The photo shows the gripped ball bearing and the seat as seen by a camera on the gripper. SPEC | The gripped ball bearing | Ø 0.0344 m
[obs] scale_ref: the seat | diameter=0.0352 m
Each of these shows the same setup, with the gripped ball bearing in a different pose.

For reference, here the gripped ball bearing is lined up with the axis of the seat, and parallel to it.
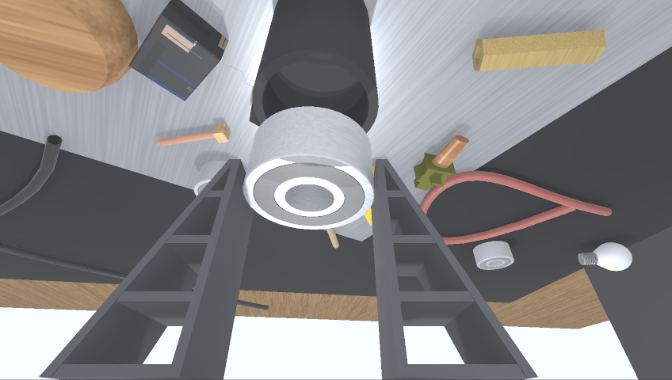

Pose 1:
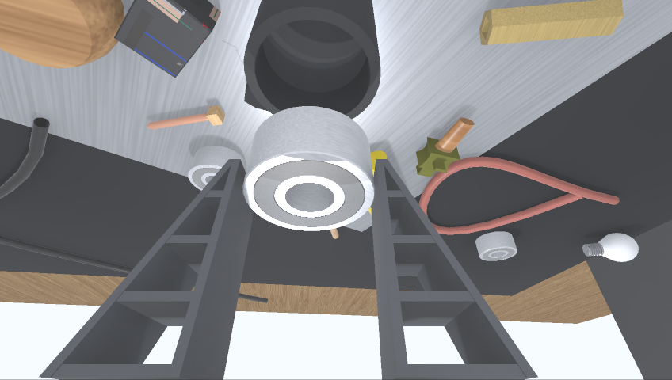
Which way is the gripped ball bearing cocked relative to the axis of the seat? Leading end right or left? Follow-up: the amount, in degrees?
left, 1°
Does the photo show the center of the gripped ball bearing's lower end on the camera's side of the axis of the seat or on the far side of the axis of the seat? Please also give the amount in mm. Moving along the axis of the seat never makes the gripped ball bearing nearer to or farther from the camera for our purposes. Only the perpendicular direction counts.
far side, 10.7 mm
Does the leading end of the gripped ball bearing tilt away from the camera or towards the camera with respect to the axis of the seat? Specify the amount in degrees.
away, 3°
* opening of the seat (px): (313, 78)
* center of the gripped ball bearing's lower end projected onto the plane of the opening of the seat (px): (315, 106)
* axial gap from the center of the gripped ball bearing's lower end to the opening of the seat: 21.5 mm

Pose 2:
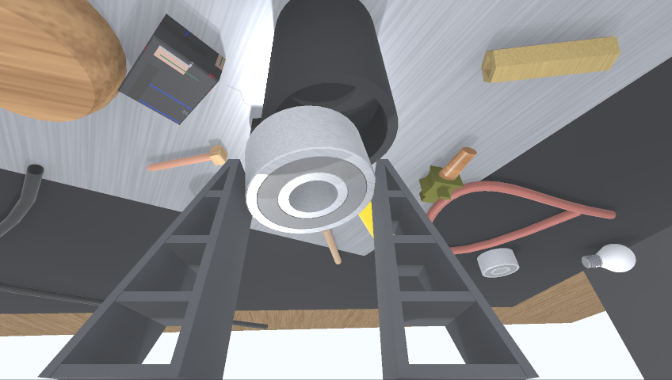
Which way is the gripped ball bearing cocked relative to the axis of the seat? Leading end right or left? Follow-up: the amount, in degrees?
left, 8°
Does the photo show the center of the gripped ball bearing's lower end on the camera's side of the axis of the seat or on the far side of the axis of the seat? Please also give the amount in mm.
far side, 2.4 mm
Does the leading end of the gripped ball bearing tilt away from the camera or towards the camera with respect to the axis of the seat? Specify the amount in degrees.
away, 3°
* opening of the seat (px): (330, 133)
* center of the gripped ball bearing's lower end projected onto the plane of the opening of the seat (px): (305, 139)
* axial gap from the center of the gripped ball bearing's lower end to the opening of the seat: 6.9 mm

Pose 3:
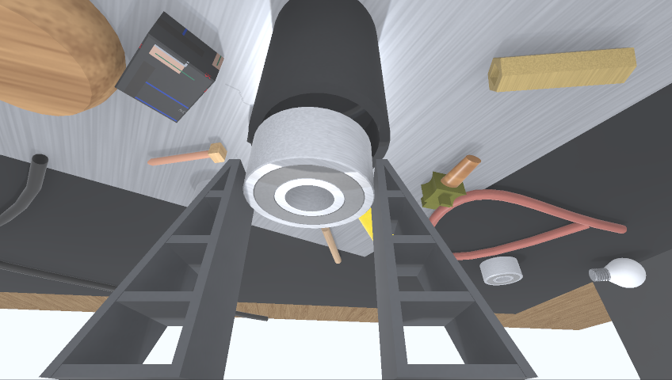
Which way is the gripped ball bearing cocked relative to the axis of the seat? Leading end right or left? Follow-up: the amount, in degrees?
0°
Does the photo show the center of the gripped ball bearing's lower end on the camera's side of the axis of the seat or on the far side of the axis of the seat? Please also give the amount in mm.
far side, 1.2 mm
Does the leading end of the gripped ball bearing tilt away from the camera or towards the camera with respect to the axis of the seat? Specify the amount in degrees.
towards, 2°
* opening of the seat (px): (320, 142)
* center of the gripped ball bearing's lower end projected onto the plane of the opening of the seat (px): (313, 145)
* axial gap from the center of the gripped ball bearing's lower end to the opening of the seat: 3.0 mm

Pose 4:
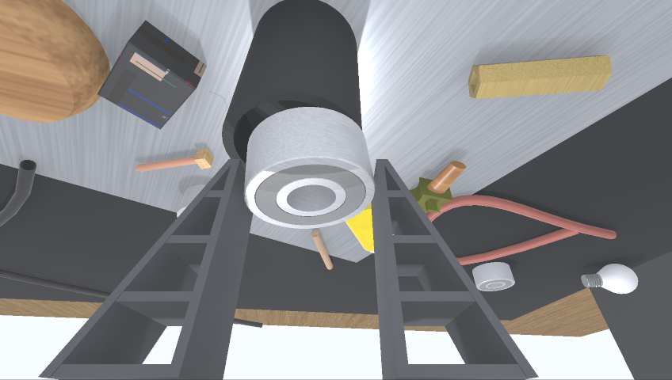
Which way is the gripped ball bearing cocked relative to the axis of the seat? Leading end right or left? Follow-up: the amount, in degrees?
left, 7°
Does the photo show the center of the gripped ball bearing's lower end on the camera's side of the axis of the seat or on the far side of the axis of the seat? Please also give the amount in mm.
camera's side, 1.6 mm
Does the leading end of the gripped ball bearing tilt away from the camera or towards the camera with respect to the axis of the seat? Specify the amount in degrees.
towards, 2°
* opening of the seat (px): (294, 149)
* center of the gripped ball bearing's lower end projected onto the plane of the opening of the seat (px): (308, 147)
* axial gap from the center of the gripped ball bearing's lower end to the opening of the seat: 2.3 mm

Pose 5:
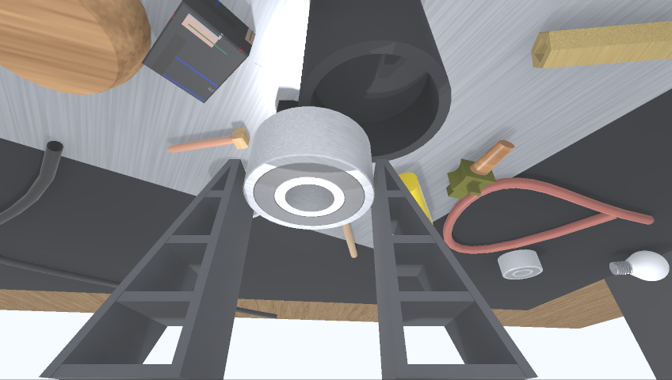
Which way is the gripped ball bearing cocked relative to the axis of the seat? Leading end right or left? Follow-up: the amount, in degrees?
0°
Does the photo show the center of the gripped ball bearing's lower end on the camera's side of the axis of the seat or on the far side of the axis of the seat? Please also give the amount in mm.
far side, 10.5 mm
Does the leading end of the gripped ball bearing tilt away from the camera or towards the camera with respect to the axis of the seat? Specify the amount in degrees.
0°
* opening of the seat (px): (373, 113)
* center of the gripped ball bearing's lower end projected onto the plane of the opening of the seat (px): (313, 141)
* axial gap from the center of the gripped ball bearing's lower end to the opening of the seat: 4.8 mm

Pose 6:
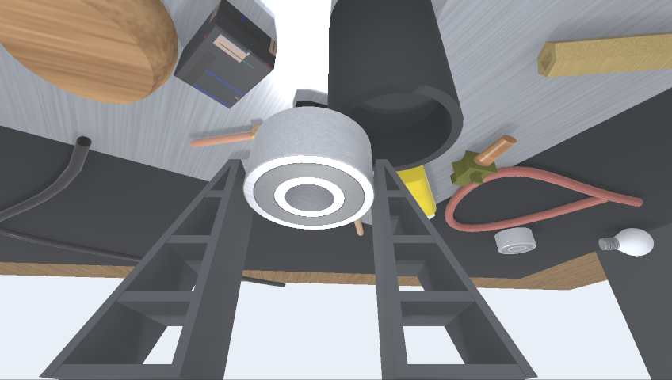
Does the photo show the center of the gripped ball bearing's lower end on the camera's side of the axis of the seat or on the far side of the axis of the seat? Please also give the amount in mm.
camera's side, 3.3 mm
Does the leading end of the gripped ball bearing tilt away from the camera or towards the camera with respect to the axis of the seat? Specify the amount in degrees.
away, 6°
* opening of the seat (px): (393, 136)
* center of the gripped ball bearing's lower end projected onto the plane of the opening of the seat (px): (313, 132)
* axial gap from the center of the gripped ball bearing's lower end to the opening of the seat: 7.7 mm
